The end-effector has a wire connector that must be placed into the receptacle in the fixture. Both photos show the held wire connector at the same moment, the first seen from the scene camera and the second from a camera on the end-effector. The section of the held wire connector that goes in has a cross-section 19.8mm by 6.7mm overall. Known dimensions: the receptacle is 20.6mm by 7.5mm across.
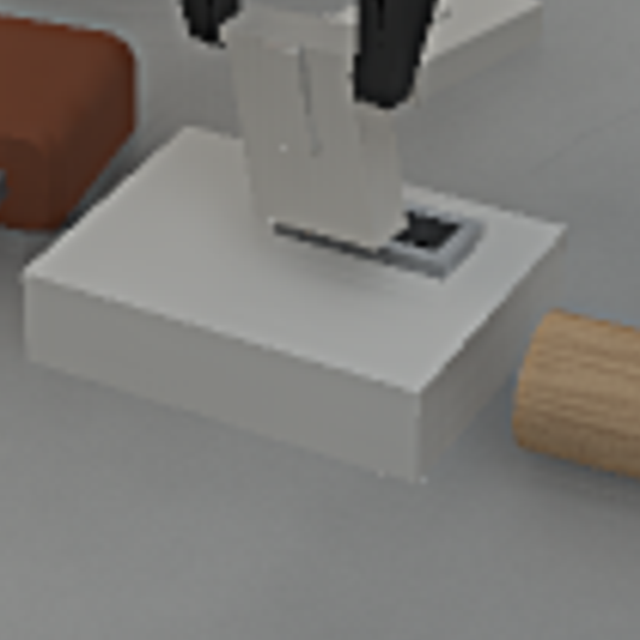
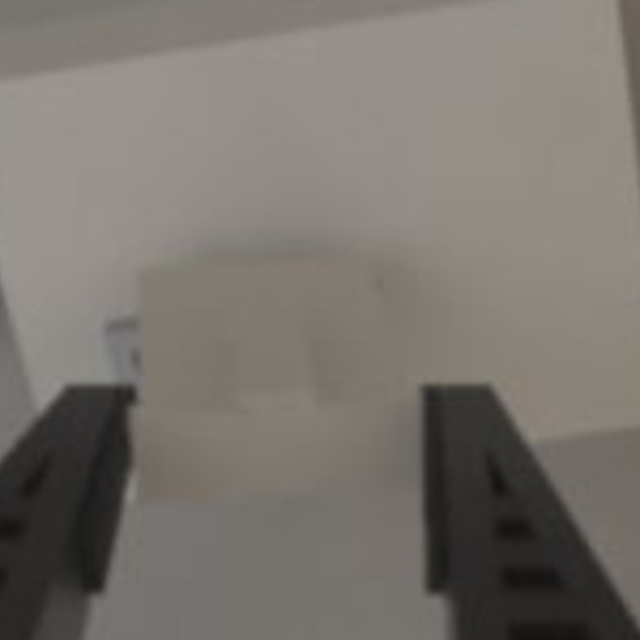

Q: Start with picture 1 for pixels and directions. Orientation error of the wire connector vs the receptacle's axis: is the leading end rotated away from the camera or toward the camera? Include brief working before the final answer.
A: If it were straight, the wire connector would be seen about 58° from end-on
It's seen about 60° from end-on
Its rear end leans 60 - 58 = 2° away from the camera, so its leading end points toward the camera
Answer: toward
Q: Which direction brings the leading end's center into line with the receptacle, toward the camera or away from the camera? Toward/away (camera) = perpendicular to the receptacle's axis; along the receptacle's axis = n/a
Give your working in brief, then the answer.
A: Picture 1: leading end at (330, 223), receptacle at (378, 219)
Picture 2: leading end at (253, 296), receptacle at (251, 370)
Let g be the gap along the axis, d the offset away from picture 1's camera, and s the offset to the right in picture 1
s ≈ -6.3 mm
In picture 1 it looks -0.6 mm out along the axis: 0.85 g + 0.53 d = -0.6
In picture 2 it looks -0.6 mm across the axis (right is positive): 0.7 d - 0.71 s = -0.6
Solving: g = 3.8 mm, d = -7.2 mm
Answer: away
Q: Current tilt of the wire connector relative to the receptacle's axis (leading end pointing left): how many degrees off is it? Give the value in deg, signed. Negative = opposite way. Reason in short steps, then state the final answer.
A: Leading end at (330, 223)
20 mm back along its center line: (310, 89)
If it were straight, that would be at (332, 90)
The difference has a component of 21.6 px left
At about 7.94 px/mm, that's 21.6 / 7.94 = 2.7 mm
Its rear end leans asin(2.7 / 20) = 8° that way, so its leading end points right
Answer: -8
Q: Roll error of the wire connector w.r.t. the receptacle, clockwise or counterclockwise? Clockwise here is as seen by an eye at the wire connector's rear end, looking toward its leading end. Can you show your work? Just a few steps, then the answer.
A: Across its leading end, its midline runs from (271, 206) to (392, 240)
Matched to the receptacle, that would run from (264, 212) to (399, 233)
So it's rolled about 10° clockwise
Answer: clockwise
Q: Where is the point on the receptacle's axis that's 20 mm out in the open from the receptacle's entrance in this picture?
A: (381, 89)
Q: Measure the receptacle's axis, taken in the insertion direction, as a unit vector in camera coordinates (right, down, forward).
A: [0.06, 0.84, 0.55]
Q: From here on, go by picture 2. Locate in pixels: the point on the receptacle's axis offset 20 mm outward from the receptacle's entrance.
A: (236, 490)
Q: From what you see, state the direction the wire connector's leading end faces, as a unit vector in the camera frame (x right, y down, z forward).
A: [-0.13, -0.40, 0.91]
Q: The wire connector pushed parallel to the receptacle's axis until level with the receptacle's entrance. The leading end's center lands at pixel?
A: (256, 276)
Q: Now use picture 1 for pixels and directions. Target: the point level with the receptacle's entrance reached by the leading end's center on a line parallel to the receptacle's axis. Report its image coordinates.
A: (330, 247)
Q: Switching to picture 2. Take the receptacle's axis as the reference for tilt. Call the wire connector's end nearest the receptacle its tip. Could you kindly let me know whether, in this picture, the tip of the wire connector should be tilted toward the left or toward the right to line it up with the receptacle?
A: The tip should be tilted toward the right.
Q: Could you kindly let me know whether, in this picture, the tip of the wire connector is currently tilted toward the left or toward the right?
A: The tip is tilted toward the left.
